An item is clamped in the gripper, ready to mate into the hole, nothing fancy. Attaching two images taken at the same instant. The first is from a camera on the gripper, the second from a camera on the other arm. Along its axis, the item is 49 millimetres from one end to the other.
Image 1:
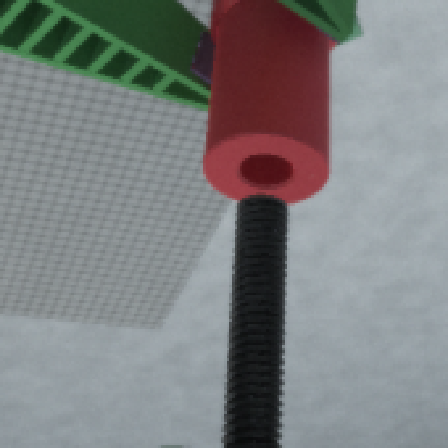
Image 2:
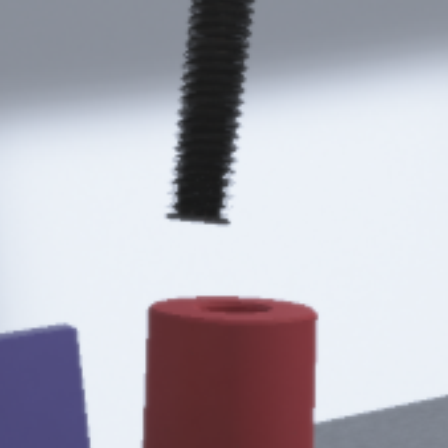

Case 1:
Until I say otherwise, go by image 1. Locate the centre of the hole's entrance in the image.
[266, 172]
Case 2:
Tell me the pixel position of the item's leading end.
[262, 205]
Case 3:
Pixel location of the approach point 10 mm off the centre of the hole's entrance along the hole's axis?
[263, 226]
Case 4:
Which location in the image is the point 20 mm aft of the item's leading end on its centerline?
[256, 337]
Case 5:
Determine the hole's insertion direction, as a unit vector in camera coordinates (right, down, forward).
[0.03, -0.77, 0.64]
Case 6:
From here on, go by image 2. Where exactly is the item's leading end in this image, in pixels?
[197, 222]
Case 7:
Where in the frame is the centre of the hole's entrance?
[232, 307]
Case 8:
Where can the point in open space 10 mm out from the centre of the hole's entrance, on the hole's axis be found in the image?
[235, 223]
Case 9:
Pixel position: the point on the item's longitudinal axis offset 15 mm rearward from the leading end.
[212, 95]
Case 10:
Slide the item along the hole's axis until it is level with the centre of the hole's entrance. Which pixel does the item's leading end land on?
[194, 310]
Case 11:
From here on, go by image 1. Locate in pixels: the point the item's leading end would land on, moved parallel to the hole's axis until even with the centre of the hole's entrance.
[265, 150]
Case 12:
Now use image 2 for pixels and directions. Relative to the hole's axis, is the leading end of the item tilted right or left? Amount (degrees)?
4° left
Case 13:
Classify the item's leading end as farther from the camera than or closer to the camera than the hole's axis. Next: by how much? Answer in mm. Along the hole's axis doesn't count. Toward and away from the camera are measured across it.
3.5 mm closer
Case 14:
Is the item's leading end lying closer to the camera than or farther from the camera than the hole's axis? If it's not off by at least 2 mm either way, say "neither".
Closer
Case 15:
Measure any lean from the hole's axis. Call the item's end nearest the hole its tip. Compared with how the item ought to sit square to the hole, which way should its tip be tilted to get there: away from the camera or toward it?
Away from the camera
